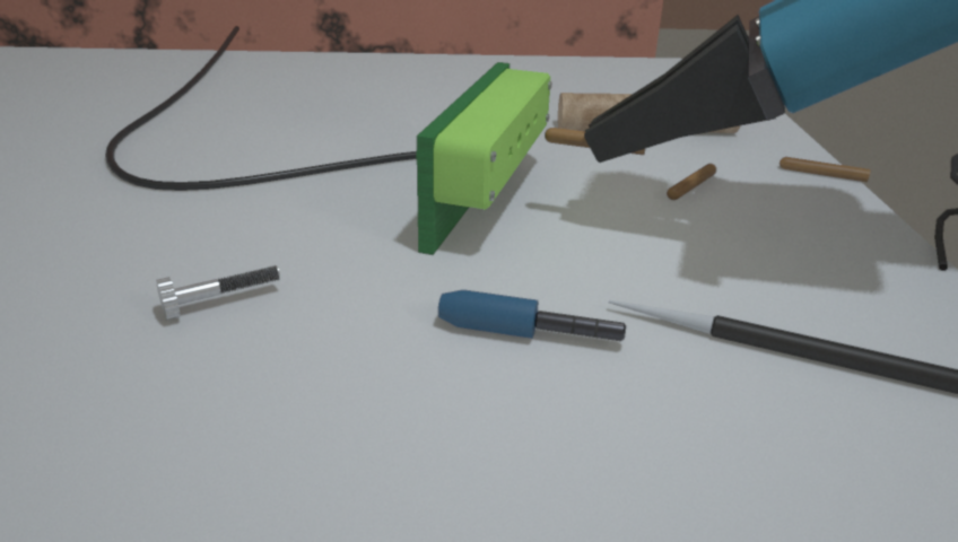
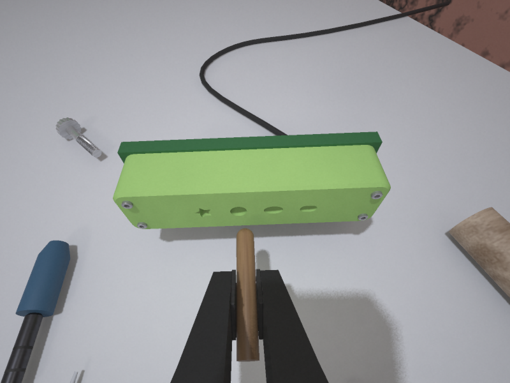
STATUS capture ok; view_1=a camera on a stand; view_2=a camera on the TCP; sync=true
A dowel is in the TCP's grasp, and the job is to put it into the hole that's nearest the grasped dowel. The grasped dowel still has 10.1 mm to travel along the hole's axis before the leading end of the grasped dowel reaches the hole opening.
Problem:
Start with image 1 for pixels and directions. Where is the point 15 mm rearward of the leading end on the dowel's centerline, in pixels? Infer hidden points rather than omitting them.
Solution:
(579, 138)
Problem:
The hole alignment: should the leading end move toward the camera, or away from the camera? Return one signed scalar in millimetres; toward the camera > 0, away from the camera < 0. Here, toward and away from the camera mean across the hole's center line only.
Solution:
1.2
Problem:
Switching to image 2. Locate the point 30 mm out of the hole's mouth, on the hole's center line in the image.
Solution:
(239, 285)
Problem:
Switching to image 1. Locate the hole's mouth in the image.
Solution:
(519, 140)
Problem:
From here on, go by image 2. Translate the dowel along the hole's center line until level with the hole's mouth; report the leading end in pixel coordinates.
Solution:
(244, 207)
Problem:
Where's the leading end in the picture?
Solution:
(244, 229)
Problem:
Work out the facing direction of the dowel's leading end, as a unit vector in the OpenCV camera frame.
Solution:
[-0.03, -0.81, 0.58]
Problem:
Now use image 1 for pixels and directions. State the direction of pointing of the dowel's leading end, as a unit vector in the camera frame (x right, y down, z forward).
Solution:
[-0.95, -0.17, 0.25]
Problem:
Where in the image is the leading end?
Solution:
(544, 134)
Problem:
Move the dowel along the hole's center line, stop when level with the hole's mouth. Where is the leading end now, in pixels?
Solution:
(521, 131)
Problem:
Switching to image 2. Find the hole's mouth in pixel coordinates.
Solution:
(238, 211)
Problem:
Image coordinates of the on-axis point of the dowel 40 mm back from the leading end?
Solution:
(247, 352)
